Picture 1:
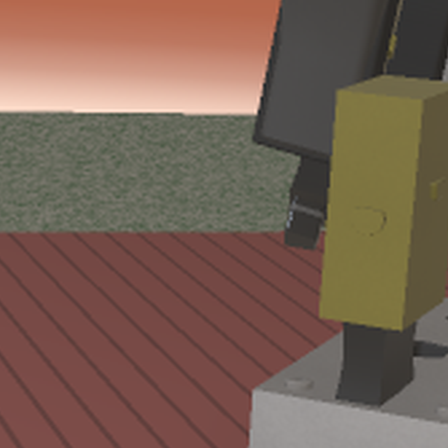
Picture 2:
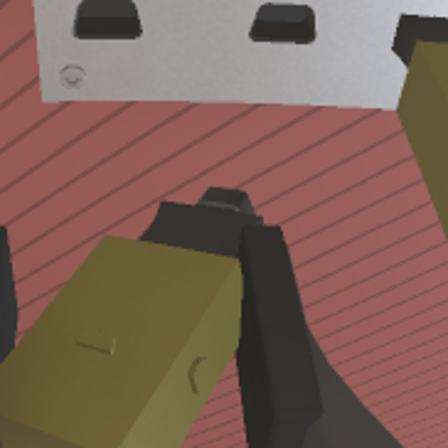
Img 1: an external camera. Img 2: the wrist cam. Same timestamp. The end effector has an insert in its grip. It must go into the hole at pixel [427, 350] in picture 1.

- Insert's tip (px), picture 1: [300, 241]
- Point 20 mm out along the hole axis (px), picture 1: [438, 234]
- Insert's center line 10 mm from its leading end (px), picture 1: [313, 189]
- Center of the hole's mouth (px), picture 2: [284, 23]
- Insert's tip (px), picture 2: [230, 201]
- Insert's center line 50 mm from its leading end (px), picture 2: [70, 434]
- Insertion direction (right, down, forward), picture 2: [0.00, -0.79, 0.61]
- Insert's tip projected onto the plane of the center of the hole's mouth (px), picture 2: [222, 148]
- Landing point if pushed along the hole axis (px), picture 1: [294, 316]
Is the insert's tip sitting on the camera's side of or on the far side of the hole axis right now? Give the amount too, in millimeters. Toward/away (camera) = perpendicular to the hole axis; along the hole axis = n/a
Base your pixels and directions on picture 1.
Far side, 15.2 mm
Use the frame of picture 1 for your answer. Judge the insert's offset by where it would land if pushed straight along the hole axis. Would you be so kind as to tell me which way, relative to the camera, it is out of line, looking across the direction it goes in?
Away from the camera
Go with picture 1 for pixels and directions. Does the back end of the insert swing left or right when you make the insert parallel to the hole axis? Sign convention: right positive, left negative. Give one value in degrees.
-9
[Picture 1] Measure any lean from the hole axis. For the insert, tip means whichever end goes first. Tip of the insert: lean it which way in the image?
Right
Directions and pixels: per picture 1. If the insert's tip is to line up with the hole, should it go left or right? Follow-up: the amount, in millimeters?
Right, 23.4 mm
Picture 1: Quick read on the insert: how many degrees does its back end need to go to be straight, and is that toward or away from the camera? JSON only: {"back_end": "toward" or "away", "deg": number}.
{"back_end": "toward", "deg": 29}
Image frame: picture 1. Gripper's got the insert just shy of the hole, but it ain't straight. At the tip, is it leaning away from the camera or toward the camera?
Toward
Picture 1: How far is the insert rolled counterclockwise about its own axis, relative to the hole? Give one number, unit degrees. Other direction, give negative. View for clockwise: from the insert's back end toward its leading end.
17
